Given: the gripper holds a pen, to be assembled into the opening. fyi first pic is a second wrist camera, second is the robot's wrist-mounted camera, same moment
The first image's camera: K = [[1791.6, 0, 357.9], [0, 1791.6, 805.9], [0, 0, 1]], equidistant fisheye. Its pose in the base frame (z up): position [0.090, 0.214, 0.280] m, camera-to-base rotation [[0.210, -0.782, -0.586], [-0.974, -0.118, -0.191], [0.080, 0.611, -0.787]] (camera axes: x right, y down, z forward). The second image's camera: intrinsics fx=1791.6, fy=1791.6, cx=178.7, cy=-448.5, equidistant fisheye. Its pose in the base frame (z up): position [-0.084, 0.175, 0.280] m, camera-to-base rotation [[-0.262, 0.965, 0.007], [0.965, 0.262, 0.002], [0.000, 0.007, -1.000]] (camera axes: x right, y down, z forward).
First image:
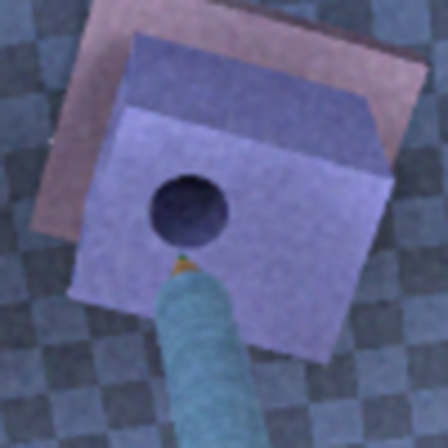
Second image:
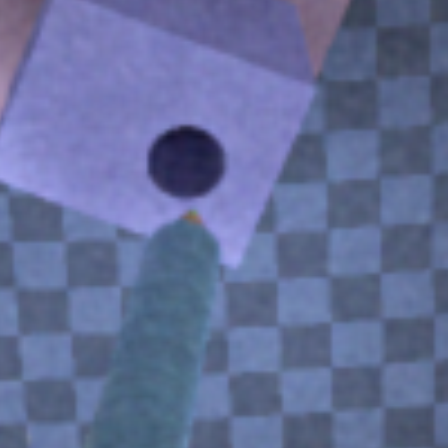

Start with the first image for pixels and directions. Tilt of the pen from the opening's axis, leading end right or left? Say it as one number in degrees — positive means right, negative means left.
-5
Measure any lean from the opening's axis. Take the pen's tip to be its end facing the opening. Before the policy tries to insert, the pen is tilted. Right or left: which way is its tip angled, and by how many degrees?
Left, 5 degrees
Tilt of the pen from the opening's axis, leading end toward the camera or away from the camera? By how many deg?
Toward, 1°
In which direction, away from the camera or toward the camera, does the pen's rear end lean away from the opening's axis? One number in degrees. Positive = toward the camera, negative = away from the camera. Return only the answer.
-1
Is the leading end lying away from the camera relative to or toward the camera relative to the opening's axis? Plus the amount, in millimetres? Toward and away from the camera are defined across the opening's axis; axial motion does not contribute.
Toward, 0.1 mm
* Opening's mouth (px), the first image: (188,212)
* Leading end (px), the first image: (181,257)
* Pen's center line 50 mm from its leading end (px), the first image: (217,417)
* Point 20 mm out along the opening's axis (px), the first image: (188,258)
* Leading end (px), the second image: (193,211)
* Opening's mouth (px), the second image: (186,162)
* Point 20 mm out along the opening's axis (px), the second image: (187,211)
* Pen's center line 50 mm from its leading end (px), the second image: (159,356)
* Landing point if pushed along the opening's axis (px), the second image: (192,163)
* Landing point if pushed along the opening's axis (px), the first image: (182,211)
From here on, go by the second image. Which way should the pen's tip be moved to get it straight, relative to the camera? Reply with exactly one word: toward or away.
toward
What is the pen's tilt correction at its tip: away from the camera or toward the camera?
The tip needs 2° toward the camera.
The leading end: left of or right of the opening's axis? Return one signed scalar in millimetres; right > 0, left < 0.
0.9
